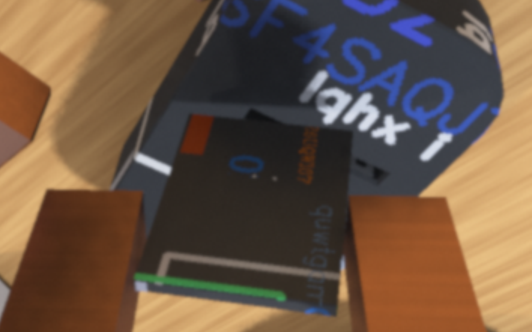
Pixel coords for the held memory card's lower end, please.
(270, 126)
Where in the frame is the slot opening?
(315, 147)
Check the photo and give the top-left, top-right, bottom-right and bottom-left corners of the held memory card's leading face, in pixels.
(189, 112), (353, 129), (352, 140), (190, 123)
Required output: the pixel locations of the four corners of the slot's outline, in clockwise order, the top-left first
(250, 110), (385, 173), (376, 182), (242, 120)
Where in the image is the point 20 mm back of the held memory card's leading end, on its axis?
(249, 225)
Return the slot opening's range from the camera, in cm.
12.7 cm
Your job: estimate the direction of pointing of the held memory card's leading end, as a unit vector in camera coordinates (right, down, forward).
[0.16, -0.64, 0.75]
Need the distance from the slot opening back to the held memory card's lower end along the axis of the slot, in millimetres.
3.9
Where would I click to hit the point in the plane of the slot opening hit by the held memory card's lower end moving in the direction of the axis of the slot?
(272, 109)
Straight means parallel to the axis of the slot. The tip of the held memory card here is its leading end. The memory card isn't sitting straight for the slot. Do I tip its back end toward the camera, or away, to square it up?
Away
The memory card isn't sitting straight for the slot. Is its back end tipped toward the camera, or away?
Toward
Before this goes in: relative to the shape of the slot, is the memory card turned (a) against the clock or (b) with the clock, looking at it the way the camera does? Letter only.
a
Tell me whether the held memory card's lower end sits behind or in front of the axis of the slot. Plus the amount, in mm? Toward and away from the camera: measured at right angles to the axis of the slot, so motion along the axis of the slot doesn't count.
7.0 mm in front
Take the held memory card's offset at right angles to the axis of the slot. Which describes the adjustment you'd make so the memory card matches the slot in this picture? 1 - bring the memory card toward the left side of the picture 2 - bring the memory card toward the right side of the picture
2
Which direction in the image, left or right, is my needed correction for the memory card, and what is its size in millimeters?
Right, 7.0 mm
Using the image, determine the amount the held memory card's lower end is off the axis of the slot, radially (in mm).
9.9
